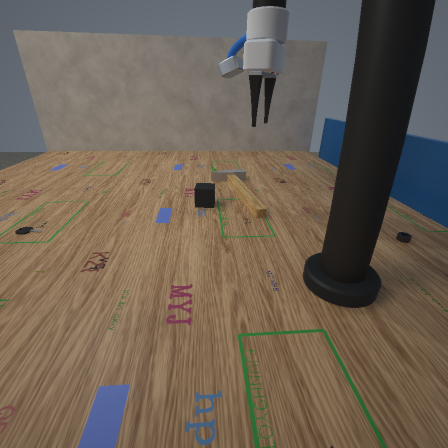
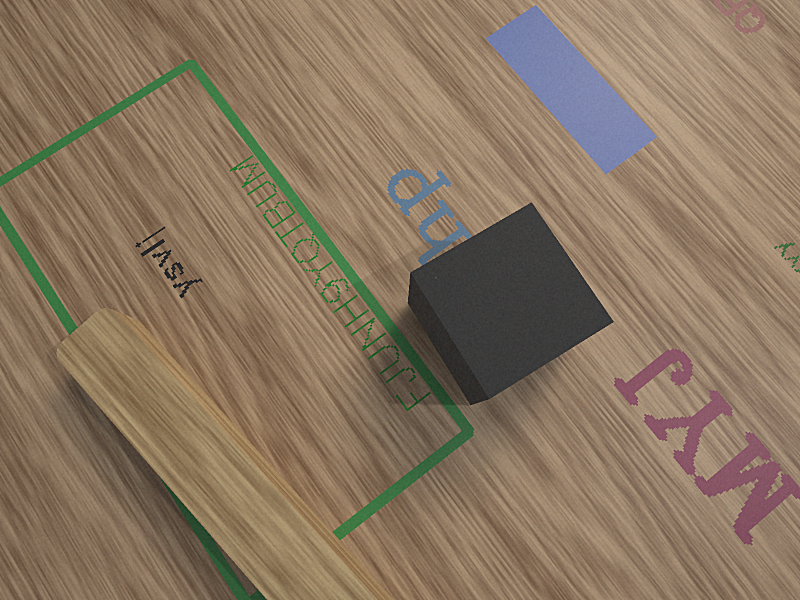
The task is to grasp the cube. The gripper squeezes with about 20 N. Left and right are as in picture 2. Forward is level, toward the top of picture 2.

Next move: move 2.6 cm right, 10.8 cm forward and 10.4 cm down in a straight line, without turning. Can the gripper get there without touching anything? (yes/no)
yes
